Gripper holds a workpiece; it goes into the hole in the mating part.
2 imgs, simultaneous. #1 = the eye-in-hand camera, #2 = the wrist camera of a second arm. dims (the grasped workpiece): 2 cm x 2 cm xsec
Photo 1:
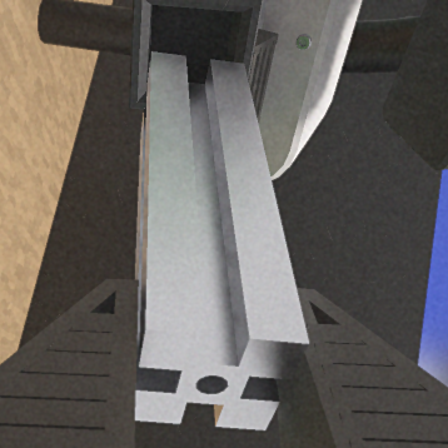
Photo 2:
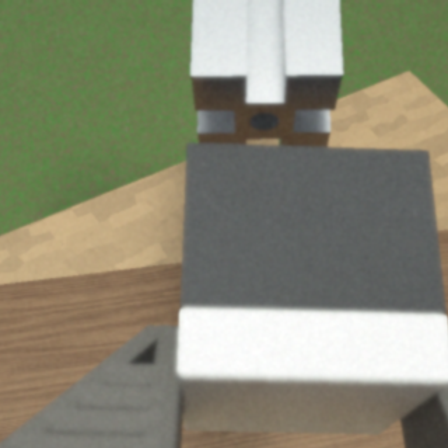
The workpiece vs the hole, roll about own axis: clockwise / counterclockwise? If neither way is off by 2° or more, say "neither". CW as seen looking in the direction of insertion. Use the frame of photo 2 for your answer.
clockwise
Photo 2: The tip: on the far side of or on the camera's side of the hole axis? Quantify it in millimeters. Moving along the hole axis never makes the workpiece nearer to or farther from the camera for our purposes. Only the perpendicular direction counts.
0.5 mm to the camera's side
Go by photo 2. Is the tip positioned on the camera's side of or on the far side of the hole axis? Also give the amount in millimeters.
0.5 mm to the camera's side
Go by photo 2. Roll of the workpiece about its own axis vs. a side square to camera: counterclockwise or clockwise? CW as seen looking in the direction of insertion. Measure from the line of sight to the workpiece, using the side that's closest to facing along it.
counterclockwise
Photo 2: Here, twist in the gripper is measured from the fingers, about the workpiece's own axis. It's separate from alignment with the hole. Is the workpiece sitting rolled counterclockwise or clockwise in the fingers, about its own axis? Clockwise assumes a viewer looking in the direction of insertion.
clockwise
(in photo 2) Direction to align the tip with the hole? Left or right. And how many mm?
3.8 mm right
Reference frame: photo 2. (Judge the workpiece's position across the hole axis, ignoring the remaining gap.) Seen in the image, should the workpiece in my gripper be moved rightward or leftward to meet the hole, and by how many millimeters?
Rightward, 3.8 mm
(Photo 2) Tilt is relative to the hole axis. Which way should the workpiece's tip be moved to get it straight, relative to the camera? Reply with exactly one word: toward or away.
toward
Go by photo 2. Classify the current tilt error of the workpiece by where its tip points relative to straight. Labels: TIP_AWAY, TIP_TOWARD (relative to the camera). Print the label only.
TIP_AWAY
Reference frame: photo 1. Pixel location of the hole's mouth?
[191, 57]
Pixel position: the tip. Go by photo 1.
[189, 101]
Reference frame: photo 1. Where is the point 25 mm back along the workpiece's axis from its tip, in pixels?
[194, 163]
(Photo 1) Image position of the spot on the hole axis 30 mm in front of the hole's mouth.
[191, 121]
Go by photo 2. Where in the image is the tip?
[264, 121]
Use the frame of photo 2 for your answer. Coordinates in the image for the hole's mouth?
[292, 207]
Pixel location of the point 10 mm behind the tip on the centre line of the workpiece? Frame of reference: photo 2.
[264, 64]
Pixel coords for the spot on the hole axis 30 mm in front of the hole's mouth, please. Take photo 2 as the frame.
[288, 37]
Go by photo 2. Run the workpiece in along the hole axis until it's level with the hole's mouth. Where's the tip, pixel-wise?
[265, 206]
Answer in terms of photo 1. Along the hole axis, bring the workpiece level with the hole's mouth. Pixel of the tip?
[189, 73]
